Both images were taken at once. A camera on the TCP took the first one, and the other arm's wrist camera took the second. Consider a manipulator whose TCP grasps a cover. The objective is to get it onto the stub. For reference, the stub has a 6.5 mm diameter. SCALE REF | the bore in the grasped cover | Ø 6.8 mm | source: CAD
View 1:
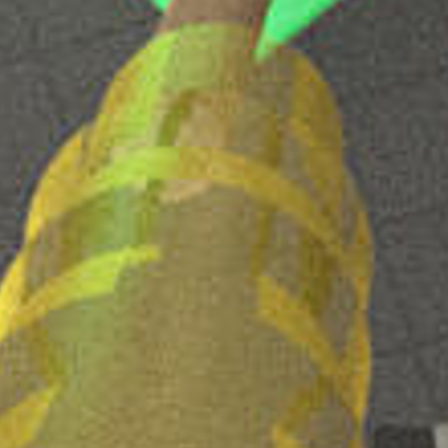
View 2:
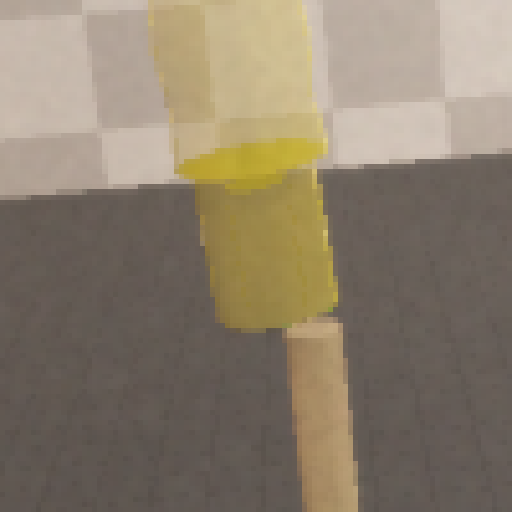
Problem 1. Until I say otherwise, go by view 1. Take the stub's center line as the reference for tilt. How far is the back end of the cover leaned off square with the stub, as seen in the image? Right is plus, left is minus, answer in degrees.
2°
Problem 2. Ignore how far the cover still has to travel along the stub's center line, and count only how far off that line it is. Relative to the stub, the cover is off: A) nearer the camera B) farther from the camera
A
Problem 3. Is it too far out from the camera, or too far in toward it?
Too far in toward the camera, 2.5 mm.
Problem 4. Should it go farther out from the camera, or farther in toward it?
Farther out from the camera, 2.5 mm.
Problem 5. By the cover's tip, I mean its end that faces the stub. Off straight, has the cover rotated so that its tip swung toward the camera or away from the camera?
Away from the camera
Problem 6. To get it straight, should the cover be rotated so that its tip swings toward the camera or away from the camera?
Toward the camera
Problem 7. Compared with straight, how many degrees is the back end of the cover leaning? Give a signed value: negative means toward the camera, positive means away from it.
-2°
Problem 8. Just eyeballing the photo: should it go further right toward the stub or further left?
It should go further left.
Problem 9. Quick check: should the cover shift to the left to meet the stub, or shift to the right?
It should shift to the left.
